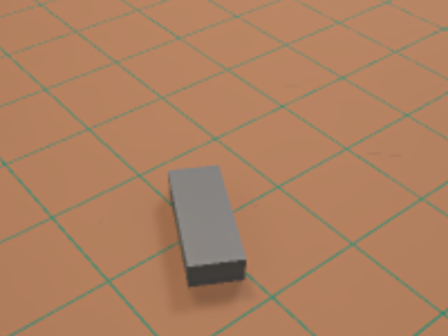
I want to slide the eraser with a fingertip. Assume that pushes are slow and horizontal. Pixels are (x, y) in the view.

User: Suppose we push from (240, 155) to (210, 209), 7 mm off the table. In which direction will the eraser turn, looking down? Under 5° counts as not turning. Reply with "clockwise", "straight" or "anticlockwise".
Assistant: anticlockwise
